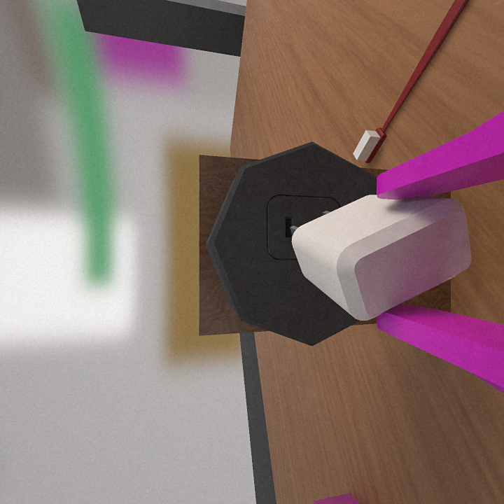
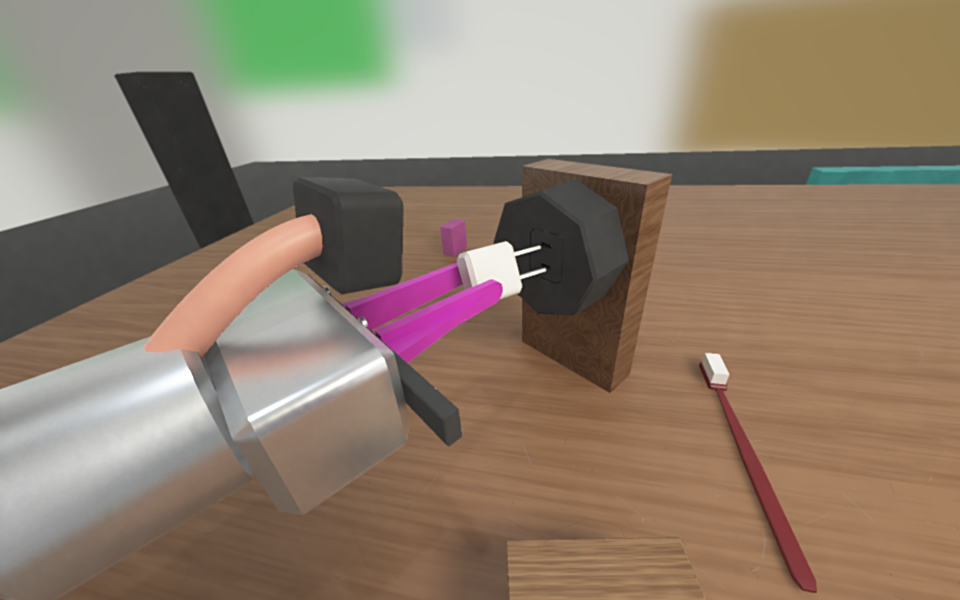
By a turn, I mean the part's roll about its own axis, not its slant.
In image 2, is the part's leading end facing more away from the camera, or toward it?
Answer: away

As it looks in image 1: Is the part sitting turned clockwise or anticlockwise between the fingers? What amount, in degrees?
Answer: 25.4° anticlockwise

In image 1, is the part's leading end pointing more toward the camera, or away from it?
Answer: away
